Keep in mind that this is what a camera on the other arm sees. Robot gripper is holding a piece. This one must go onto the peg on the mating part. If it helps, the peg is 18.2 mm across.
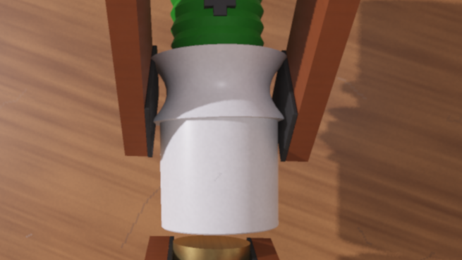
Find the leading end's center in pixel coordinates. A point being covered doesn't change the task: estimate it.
(219,225)

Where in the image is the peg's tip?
(211,241)

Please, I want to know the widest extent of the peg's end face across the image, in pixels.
77

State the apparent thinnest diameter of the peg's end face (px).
14

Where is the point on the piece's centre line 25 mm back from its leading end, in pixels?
(218,118)

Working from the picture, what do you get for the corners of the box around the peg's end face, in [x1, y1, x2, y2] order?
[173, 235, 250, 249]

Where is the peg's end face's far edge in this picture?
(212,235)

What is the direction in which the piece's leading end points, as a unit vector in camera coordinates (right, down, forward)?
[0.02, 1.00, 0.06]

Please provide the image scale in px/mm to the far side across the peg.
0.8

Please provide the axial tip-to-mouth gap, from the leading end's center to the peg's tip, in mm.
3.9

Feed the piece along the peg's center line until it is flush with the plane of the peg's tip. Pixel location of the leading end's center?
(219,241)

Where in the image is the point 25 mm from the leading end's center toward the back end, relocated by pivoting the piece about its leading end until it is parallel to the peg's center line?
(222,118)

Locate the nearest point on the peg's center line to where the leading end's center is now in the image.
(211,225)
